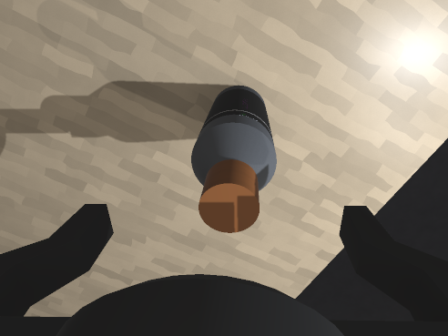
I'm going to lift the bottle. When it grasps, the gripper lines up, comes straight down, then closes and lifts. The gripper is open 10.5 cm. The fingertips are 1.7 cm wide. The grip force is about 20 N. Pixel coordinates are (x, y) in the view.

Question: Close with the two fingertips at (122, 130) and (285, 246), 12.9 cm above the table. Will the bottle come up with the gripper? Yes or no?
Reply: Yes
